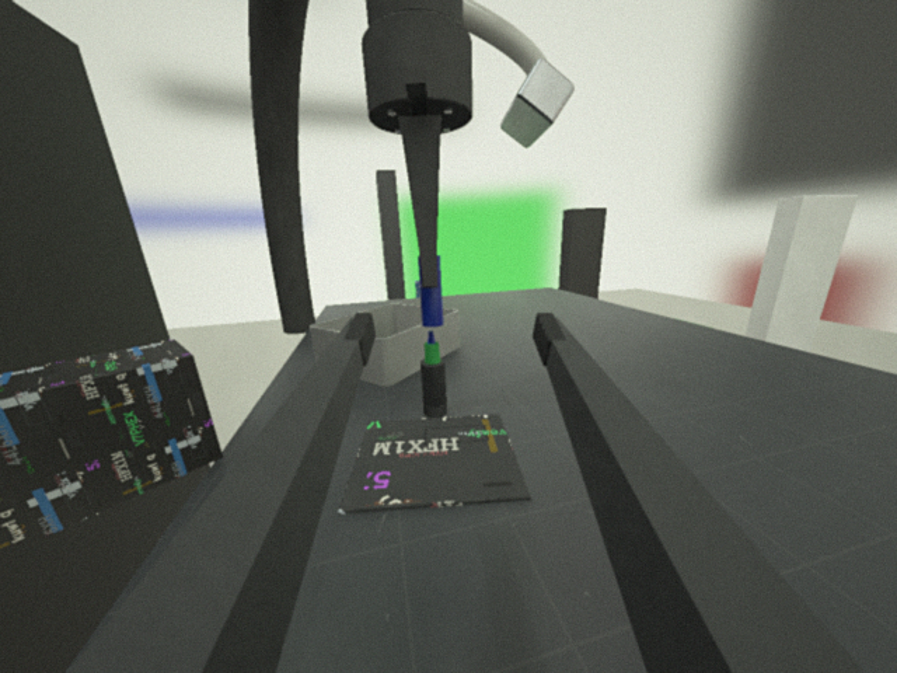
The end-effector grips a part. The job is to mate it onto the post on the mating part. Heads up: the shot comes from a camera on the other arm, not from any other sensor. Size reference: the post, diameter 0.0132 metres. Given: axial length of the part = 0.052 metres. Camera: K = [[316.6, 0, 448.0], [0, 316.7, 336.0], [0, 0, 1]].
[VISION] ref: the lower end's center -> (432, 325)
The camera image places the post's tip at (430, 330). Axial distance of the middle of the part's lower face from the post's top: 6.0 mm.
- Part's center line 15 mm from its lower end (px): (431, 306)
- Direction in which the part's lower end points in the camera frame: [0.04, 0.97, 0.25]
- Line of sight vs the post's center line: 74.1°
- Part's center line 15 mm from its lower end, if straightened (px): (431, 306)
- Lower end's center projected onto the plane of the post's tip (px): (433, 332)
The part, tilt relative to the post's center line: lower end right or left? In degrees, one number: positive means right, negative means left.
-0.1
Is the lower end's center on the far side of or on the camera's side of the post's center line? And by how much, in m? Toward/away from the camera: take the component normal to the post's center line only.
Hard to tell from this view: probably between 0.0150 m to the camera's side and 0.0020 m to the far side. A closer look or another angle would help.
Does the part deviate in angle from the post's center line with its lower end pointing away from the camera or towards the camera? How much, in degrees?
2.5° towards
